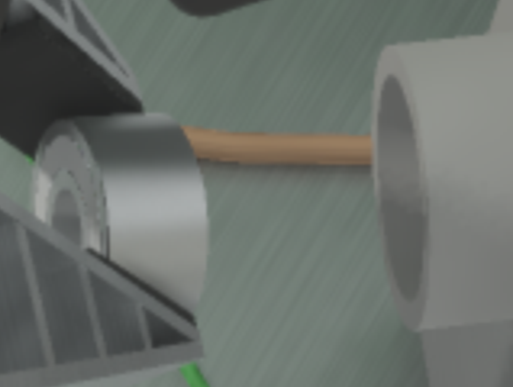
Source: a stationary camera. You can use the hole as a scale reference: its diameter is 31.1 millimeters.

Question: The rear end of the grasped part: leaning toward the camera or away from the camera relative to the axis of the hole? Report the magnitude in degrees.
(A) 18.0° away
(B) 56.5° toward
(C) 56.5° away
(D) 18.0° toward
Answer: D

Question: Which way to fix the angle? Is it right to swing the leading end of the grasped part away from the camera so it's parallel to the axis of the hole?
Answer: no

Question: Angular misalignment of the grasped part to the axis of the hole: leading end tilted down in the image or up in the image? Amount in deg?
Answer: down, 2.6°

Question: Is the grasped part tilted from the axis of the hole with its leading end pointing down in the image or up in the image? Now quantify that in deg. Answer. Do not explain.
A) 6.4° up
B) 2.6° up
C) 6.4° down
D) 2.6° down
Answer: D

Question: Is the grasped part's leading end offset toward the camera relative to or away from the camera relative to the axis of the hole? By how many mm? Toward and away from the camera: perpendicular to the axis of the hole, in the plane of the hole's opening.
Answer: Can't tell exactly from this view: somewhere between 1.0 mm toward and 10.0 mm away. A closer look or another angle would help.

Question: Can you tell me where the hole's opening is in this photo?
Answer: (399, 189)

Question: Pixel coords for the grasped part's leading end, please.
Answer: (163, 223)

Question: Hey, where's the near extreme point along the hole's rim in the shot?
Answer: (421, 186)

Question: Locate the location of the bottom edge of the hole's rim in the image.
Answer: (409, 302)

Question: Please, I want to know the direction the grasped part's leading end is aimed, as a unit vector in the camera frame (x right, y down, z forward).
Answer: [0.93, -0.12, 0.35]

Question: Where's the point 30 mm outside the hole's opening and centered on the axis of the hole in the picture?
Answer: (183, 214)

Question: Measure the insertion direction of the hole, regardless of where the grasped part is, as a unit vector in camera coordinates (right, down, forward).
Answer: [0.99, -0.12, 0.04]

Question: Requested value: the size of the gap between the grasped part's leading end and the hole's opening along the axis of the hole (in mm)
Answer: 32.6 mm

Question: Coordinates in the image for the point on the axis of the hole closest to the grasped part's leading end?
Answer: (165, 216)

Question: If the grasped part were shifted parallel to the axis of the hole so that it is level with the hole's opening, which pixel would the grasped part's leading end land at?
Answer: (394, 197)
